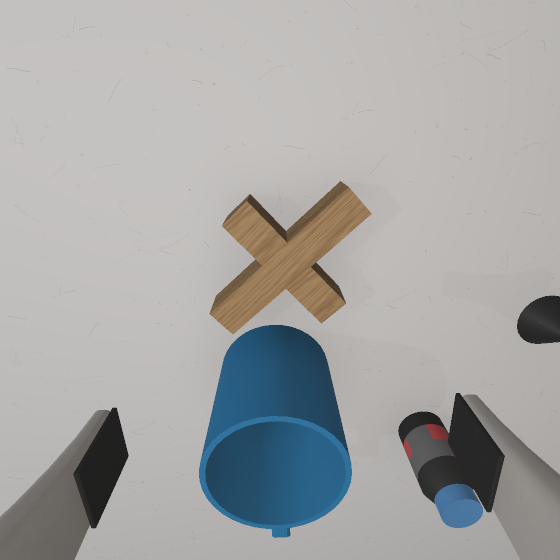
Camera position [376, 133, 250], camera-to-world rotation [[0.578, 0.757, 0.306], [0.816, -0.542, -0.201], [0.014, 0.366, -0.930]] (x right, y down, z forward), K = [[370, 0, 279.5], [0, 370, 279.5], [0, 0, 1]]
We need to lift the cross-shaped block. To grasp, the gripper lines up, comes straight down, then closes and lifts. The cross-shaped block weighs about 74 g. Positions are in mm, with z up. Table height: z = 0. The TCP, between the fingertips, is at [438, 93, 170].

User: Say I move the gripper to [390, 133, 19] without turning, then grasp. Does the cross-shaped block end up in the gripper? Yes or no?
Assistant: No

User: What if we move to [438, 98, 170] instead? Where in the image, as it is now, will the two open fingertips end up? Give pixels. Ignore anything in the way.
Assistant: [138, 422] and [470, 408]

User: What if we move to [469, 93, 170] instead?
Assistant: [195, 496] and [495, 483]

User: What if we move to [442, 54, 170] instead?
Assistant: [39, 499] and [340, 486]

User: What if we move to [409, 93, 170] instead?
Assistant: [41, 358] and [400, 343]

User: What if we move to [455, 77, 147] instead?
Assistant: [150, 431] and [403, 421]

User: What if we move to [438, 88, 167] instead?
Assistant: [115, 427] and [430, 414]
